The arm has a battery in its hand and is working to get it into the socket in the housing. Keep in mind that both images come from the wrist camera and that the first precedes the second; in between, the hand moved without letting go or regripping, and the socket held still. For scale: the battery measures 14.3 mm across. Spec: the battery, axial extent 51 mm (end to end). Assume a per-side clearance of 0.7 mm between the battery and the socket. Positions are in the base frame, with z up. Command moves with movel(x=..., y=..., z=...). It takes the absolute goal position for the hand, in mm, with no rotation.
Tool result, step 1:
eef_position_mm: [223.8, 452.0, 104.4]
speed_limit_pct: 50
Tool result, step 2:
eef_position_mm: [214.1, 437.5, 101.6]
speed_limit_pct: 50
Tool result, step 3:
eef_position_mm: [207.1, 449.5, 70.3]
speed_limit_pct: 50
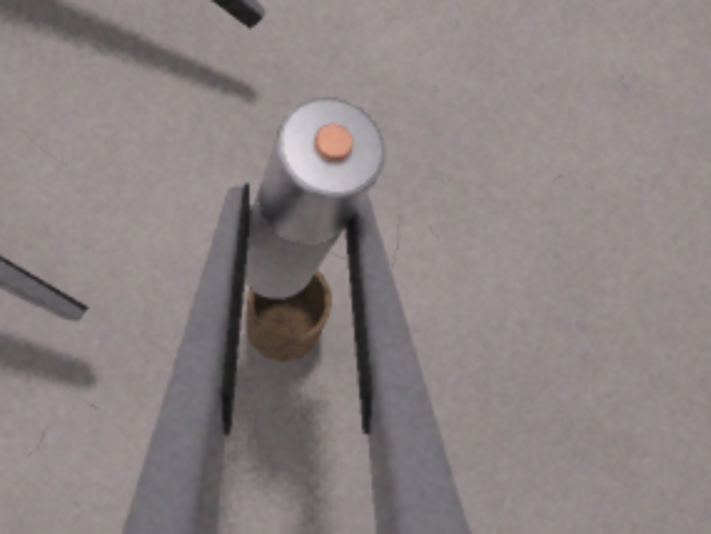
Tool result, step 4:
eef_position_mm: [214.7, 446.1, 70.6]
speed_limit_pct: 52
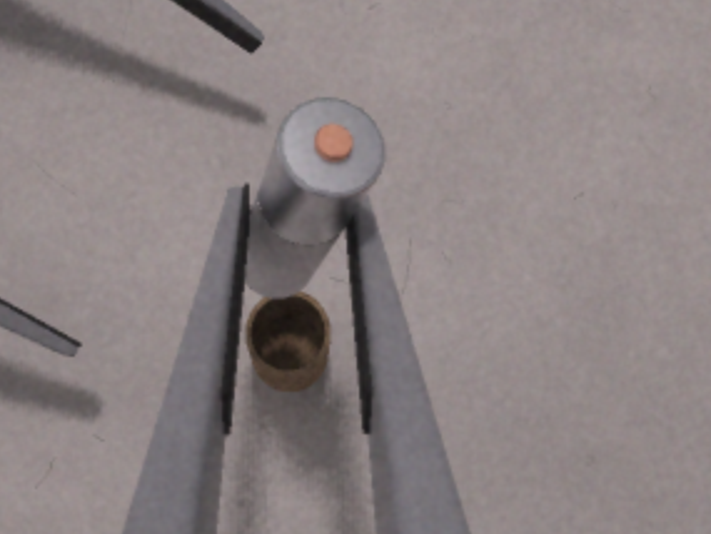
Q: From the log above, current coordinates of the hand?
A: [214.7, 446.1, 70.6]
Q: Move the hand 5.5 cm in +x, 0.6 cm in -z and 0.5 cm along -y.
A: movel(x=269.7, y=441.1, z=64.6)
